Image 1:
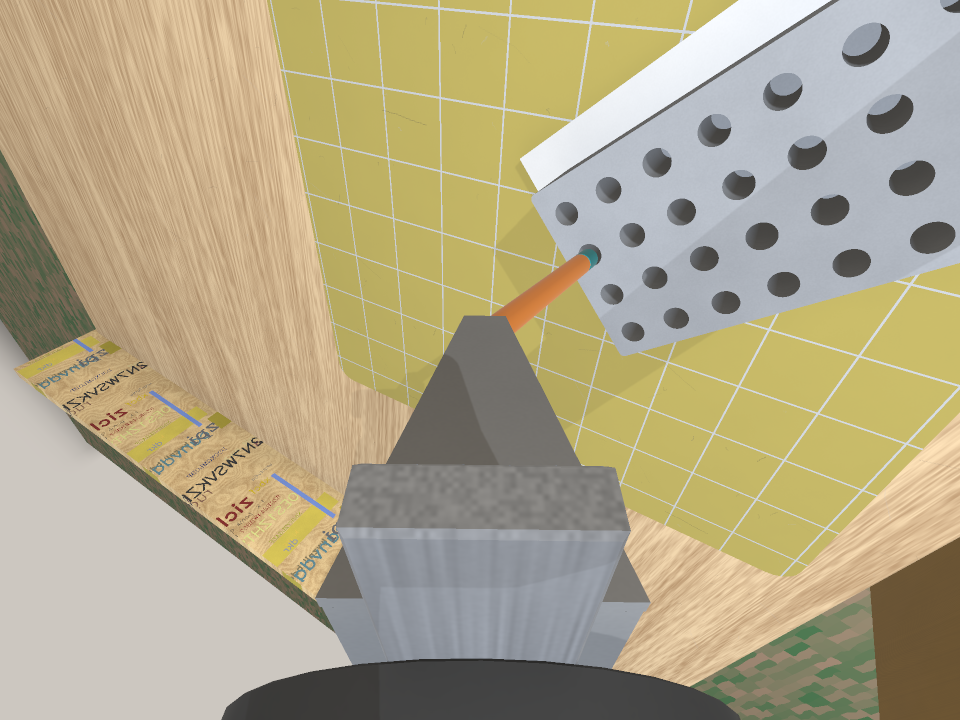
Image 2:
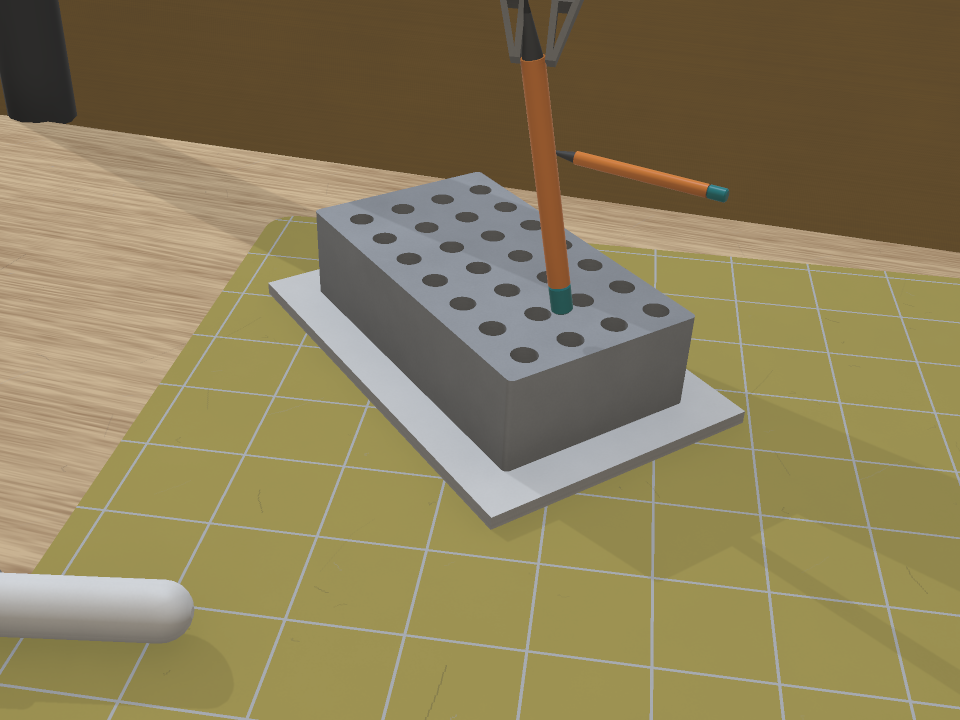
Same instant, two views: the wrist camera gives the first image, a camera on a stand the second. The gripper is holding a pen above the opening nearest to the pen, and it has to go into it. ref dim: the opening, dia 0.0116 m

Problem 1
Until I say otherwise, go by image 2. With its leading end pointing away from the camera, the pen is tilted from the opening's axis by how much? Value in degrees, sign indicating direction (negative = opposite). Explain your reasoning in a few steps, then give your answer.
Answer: If it were straight, the pen would be seen about 59° from end-on
It's seen about 60° from end-on
Its tail end leans 60 - 59 = 1° further from the camera, so its leading end points nearer to the camera
Answer: -1
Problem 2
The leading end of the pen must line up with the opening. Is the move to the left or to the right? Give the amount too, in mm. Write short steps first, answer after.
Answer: Leading end at (562, 310), opening at (570, 339)
Gap along the axis ≈ 11.6 mm
Pushed straight in, it lands at (560, 334)
Its miss has a component of 10.6 px to the left
Scale that way ≈ 2.44 px/mm
Offset = 10.6 / 2.44 = 4.3 mm
Answer: right, 4.3 mm
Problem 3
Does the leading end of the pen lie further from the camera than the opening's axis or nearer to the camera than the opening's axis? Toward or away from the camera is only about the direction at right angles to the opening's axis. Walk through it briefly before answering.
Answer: Image 2: leading end at (562, 310), opening at (570, 339)
Image 1: leading end at (588, 257), opening at (589, 255)
Let g be the gap along the axis, d the offset away from image 2's camera, and s the offset to the right in image 2
s ≈ -4.4 mm
In image 2 it looks 11.3 mm out along the axis: 0.84 g + 0.54 d = 11.3
In image 1 it looks 0.5 mm across the axis (right is positive): 0.88 d + 0.47 s = 0.5
Solving: g = 11.6 mm, d = 2.9 mm
Answer: further
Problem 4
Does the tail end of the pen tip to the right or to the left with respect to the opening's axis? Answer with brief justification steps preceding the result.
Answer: Leading end at (562, 310)
50 mm back along its center line: (549, 198)
If it were straight, that would be at (572, 198)
The difference has a component of 23.1 px to the left
At about 2.62 px/mm, that's 23.1 / 2.62 = 8.8 mm
Its tail end leans asin(8.8 / 50) = 10° that way, so its leading end points to the right
Answer: left
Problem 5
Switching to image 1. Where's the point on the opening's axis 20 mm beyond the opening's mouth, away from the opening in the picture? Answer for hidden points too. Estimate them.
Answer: (575, 272)
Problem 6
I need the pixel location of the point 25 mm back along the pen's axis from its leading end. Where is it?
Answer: (571, 271)
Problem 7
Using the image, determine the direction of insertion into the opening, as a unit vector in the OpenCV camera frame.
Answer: [0.49, -0.54, 0.68]
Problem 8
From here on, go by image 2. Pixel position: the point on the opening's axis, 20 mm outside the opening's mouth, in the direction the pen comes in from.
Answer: (574, 297)
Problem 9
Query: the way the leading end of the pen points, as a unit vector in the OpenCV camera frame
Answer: [0.14, 0.83, 0.53]
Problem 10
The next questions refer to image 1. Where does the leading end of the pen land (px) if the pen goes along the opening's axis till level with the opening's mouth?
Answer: (597, 248)
